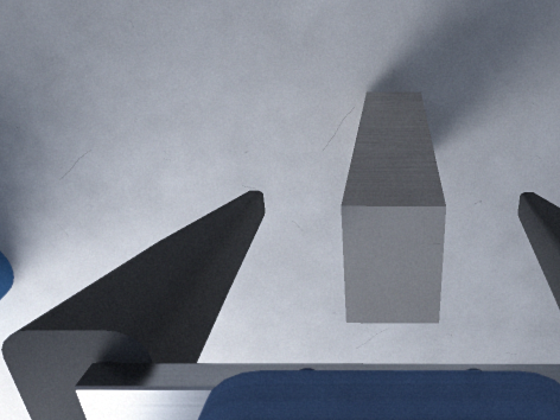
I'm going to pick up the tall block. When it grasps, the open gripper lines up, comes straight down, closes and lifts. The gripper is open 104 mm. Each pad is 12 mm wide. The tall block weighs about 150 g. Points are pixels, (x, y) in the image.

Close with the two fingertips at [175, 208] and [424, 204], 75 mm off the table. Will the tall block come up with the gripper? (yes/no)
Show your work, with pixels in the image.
Way in: a finger hits the tall block at [442, 262].
Answer: no
